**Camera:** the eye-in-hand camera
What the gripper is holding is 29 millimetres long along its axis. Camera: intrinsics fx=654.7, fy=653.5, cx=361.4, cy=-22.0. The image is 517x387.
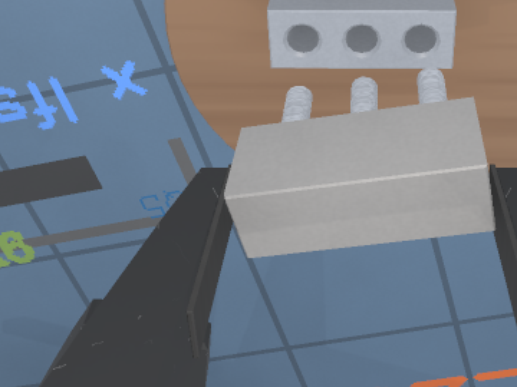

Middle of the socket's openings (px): (361,41)
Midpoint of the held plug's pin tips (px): (364,87)
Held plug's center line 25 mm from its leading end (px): (361,193)
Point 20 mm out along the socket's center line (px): (360,99)
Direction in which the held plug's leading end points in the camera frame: [0.02, -0.48, 0.88]
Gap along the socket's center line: 16.4 mm
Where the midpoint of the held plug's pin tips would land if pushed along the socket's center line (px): (364,40)

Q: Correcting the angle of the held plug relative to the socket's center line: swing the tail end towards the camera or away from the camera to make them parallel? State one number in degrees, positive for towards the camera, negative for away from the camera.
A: 3

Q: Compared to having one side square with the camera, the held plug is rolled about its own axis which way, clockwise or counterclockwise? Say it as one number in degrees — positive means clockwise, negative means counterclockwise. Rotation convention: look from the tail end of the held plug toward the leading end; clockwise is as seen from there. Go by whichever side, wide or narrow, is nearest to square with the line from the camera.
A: -12

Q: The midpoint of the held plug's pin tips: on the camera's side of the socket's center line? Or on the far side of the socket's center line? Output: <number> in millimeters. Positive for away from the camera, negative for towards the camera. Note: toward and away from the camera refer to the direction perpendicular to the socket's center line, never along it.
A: -0.1

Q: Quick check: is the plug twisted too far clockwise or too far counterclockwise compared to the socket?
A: counterclockwise

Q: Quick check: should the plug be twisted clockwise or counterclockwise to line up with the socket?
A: clockwise

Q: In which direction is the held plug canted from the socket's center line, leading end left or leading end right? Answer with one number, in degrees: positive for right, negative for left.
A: 1

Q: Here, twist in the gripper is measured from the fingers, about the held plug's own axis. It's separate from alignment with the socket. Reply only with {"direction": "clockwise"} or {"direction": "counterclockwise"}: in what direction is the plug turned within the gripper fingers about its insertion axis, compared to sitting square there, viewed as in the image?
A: {"direction": "counterclockwise"}

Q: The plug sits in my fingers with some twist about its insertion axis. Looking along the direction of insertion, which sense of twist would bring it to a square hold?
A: Clockwise
